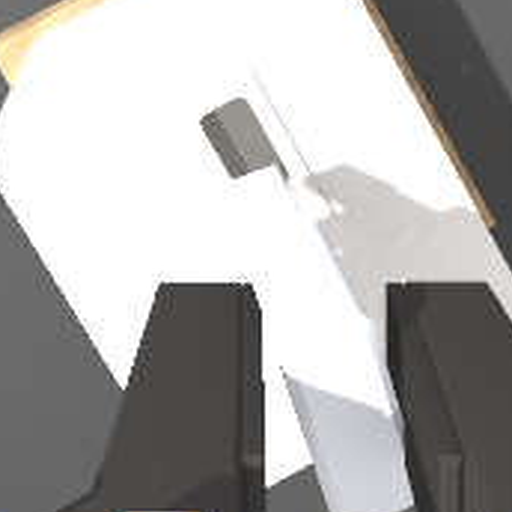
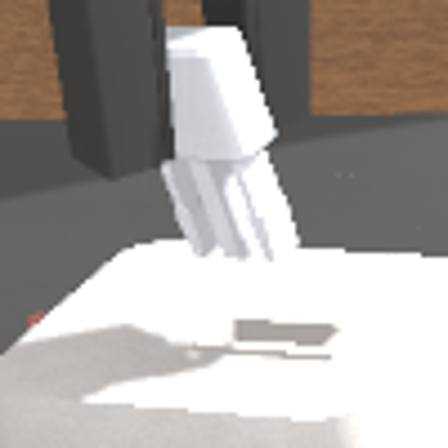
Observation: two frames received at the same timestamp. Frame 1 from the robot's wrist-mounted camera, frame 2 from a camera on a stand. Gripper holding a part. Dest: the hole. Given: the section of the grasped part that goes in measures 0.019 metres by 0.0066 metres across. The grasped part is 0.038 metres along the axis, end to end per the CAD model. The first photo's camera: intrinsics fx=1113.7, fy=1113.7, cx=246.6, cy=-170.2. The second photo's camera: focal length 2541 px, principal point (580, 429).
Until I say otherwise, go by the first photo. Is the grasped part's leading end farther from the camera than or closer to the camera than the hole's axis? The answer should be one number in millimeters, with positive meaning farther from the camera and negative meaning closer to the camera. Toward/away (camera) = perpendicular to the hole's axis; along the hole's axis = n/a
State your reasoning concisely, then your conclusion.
The first photo: tip at (271, 230), hole at (254, 165)
The second photo: tip at (246, 251), hole at (277, 332)
Let g be the gap along the axis, d the offset away from the first photo's camera, and s the offset to the right in the first photo
s ≈ 0.8 mm
In the first photo it looks 8.3 mm out along the axis: 0.39 g + 0.92 d - 0.01 s = 8.3
In the second photo it looks 13.6 mm out along the axis: 0.9 g + 0.33 d - 0.27 s = 13.6
Solving: g = 14.3 mm, d = 3.0 mm
Final answer: 3.0
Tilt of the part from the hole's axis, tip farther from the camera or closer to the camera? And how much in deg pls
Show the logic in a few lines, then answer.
Tip at (271, 230)
30 mm back along its center line: (334, 379)
If it were straight, that would be at (294, 365)
The difference has a component of 22.4 px farther from the camera
At about 9.11 px/mm, that's 22.4 / 9.11 = 2.5 mm
Its back end leans asin(2.5 / 30) = 5° that way, so its tip points closer to the camera
Final answer: 5° closer
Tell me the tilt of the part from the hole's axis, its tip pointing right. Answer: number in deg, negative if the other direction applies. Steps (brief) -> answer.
Tip at (271, 230)
30 mm back along its center line: (334, 379)
If it were straight, that would be at (294, 365)
The difference has a component of 36.7 px right
At about 9.73 px/mm, that's 36.7 / 9.73 = 3.8 mm
Its back end leans asin(3.8 / 30) = 7° that way, so its tip points left
Final answer: -7
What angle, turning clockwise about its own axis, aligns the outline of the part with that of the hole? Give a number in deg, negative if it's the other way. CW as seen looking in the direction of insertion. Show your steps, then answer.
Across its tip, its midline runs from (247, 239) to (294, 221)
Matched to the hole, that would run from (249, 243) to (293, 216)
So it's rolled about 12° clockwise
Final answer: -12
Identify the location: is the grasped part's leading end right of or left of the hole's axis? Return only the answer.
Right
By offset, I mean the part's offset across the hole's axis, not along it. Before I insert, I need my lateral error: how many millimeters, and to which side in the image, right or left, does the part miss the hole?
0.8 mm, right
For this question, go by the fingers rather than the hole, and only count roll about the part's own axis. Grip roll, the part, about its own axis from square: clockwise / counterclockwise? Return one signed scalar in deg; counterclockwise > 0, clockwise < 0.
17
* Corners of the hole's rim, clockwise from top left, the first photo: (196, 119), (243, 92), (311, 210), (264, 236)
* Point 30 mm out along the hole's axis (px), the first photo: (271, 271)
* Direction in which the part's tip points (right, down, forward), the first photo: [-0.20, -0.17, 0.97]
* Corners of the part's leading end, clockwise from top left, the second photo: (194, 259), (218, 238), (299, 243), (275, 264)
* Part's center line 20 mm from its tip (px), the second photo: (205, 141)
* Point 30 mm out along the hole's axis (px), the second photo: (246, 161)
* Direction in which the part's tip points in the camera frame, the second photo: [0.25, 0.83, 0.50]
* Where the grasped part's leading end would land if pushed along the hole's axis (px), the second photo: (261, 330)
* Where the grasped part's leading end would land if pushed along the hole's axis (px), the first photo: (263, 183)
